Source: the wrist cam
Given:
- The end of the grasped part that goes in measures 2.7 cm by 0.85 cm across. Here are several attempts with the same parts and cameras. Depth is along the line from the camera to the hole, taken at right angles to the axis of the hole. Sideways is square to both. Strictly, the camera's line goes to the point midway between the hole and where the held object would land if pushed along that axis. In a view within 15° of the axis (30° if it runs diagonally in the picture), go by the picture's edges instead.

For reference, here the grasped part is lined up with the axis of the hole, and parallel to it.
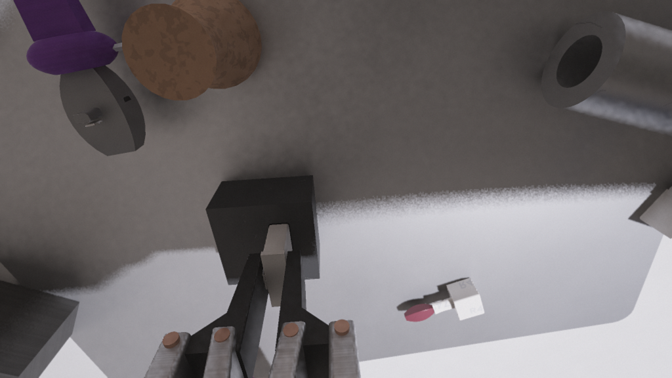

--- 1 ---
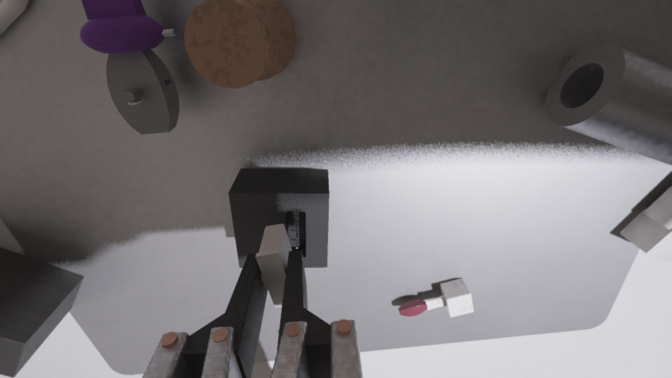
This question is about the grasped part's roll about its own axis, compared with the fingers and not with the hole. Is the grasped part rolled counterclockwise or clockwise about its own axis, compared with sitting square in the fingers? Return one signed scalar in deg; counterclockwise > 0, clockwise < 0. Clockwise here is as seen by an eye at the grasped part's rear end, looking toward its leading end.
6.7
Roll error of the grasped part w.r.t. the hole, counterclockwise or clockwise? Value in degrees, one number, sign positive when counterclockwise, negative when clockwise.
11.8
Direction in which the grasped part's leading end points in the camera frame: [-0.04, -0.48, 0.87]

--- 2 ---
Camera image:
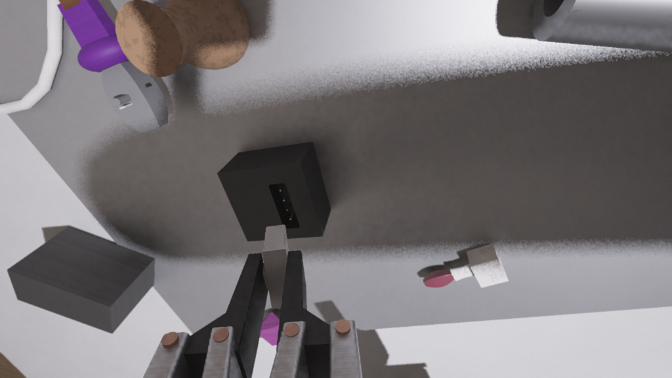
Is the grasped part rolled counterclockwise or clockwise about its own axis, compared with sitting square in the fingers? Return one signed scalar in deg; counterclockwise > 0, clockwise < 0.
-0.2
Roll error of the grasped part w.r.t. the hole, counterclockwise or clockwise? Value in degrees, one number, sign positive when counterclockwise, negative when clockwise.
-9.4
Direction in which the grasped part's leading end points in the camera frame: [-0.15, -0.39, 0.91]

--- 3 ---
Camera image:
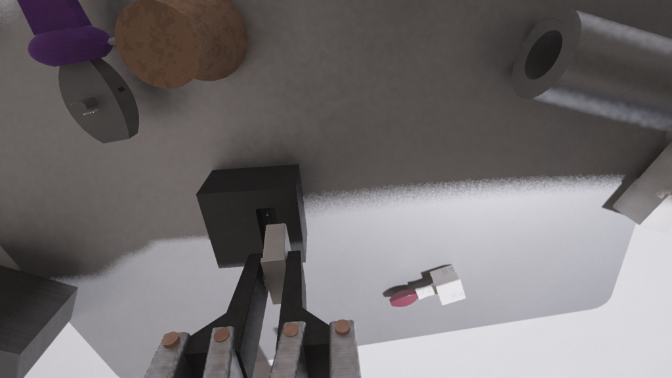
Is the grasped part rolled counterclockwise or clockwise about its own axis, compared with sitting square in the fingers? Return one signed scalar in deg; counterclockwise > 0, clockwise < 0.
-0.2
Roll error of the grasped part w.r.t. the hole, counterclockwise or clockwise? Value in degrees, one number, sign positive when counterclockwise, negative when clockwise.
0.0
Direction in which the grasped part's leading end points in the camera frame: [-0.09, -0.62, 0.78]

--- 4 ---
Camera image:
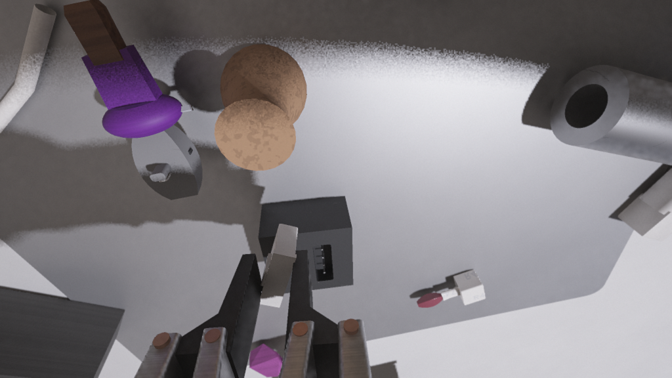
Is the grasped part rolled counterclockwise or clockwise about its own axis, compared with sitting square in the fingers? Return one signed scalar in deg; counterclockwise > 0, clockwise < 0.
-21.0
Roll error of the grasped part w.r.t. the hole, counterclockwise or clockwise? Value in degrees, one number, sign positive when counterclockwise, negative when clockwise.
-21.0
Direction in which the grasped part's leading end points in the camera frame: [-0.04, -0.49, 0.87]

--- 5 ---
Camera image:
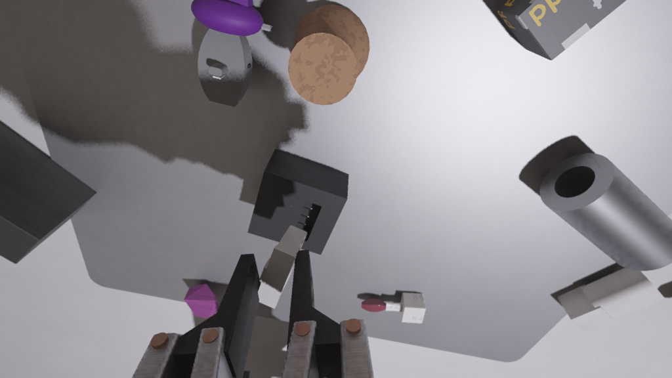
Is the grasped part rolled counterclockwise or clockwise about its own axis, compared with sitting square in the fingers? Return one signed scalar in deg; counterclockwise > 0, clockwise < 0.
-24.7
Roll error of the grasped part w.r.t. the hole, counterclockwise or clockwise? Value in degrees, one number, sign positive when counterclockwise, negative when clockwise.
-0.1
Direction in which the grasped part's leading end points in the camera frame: [0.17, -0.37, 0.91]

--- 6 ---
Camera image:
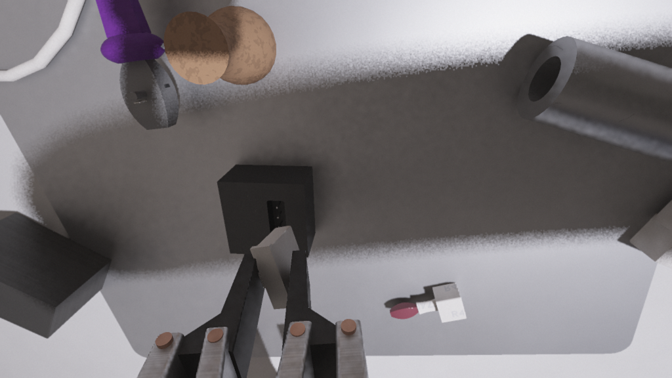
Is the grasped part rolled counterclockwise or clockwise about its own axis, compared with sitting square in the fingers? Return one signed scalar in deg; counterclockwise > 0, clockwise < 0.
13.8
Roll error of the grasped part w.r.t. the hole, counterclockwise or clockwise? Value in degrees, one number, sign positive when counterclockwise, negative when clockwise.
17.8
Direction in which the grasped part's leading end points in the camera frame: [0.28, -0.32, 0.91]

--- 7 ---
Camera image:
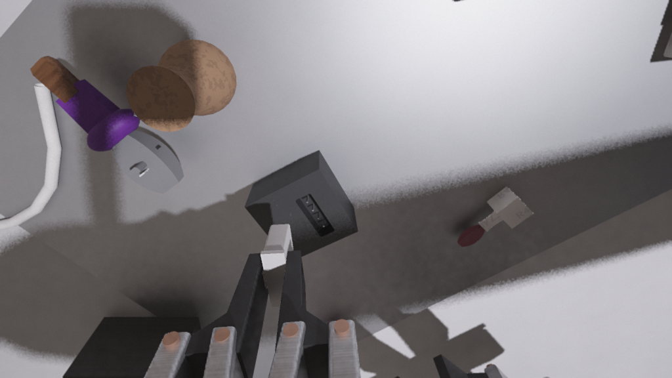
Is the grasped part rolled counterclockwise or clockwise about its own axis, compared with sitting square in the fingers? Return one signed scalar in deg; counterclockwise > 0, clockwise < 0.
0.0
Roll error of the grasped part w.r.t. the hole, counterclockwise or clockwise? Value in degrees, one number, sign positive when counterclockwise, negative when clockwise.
-24.9
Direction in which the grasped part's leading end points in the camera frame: [-0.02, -0.47, 0.88]
